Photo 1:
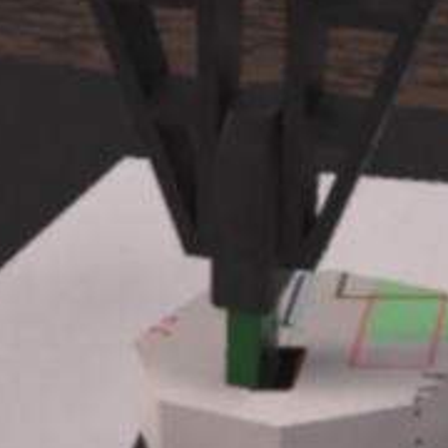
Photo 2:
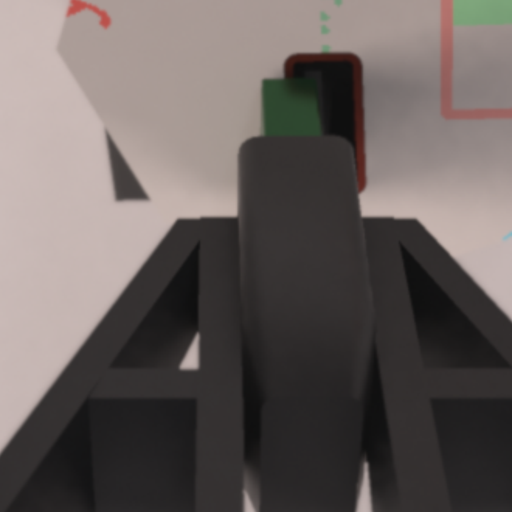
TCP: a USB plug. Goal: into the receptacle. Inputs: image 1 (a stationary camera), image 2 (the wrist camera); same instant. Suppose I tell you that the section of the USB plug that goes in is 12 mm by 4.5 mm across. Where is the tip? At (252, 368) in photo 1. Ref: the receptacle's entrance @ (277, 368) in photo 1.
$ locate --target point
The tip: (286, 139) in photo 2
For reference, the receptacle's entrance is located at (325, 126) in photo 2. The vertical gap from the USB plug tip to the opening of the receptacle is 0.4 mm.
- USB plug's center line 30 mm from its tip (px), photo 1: (259, 162)
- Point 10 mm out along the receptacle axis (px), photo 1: (272, 301)
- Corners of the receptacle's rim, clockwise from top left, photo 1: (266, 347), (302, 348), (288, 389), (251, 389)
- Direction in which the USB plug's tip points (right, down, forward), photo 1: [-0.05, 0.91, 0.40]
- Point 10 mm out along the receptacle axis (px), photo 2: (320, 193)
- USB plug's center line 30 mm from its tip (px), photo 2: (303, 374)
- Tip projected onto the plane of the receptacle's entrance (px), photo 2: (287, 137)
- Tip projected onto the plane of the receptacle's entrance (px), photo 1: (252, 371)
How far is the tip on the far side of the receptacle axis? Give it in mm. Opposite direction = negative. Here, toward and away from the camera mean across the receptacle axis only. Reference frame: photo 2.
+1
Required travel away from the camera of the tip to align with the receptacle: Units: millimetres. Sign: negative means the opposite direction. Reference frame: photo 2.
-1
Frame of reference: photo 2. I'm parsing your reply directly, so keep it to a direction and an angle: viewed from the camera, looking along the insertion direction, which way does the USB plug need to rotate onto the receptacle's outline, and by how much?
counterclockwise 5°
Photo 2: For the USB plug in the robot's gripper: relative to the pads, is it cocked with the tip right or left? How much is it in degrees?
0°
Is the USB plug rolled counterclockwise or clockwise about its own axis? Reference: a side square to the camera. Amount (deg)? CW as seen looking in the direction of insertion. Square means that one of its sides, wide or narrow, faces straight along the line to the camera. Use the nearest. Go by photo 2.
Clockwise, 5°
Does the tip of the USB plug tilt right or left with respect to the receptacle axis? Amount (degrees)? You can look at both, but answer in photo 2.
Left, 6°
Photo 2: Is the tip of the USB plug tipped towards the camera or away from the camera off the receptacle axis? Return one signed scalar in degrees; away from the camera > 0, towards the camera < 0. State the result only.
+1
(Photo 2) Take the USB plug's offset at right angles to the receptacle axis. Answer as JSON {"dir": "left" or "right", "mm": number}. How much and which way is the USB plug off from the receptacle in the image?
{"dir": "left", "mm": 3}
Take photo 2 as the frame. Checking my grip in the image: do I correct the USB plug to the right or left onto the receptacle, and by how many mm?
Right, 3 mm
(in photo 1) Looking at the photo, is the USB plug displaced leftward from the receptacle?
Yes
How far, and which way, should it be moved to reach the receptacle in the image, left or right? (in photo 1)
3 mm right
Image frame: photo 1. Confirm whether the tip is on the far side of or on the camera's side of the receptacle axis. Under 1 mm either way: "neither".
neither
